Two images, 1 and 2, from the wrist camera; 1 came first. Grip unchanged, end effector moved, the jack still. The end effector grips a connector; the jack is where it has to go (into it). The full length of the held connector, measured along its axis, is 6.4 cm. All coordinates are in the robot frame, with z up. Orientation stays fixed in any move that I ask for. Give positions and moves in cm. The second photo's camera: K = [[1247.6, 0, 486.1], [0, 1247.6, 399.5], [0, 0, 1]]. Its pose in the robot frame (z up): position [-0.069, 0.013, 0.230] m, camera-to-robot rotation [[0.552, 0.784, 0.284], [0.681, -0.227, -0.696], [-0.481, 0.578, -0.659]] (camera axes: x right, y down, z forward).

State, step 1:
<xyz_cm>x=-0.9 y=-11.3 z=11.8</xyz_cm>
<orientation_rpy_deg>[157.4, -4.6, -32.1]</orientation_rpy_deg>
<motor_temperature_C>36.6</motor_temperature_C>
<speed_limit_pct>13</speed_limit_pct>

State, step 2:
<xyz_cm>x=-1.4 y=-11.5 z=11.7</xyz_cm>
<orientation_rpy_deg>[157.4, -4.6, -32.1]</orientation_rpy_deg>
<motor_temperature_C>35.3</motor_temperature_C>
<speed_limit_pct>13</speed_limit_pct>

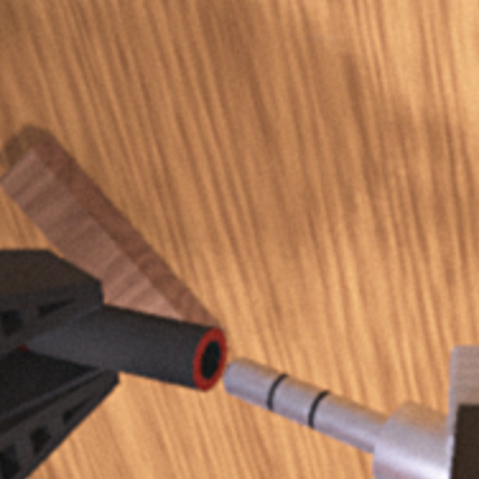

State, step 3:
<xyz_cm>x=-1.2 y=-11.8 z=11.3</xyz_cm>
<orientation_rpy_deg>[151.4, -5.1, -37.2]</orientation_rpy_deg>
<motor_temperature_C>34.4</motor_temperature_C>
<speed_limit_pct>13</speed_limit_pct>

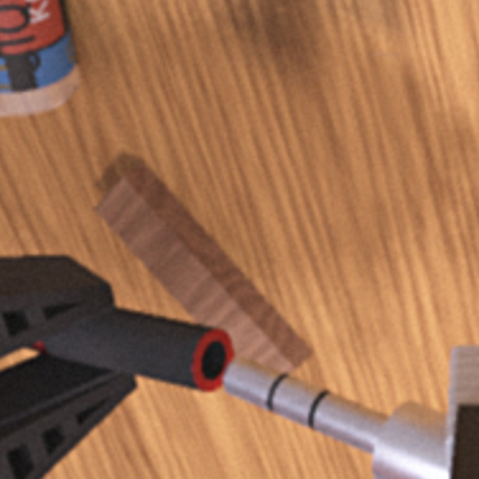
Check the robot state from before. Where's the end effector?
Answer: x=-1.2 y=-11.8 z=11.3
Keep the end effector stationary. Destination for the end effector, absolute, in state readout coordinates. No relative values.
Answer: x=-1.2 y=-11.8 z=11.3
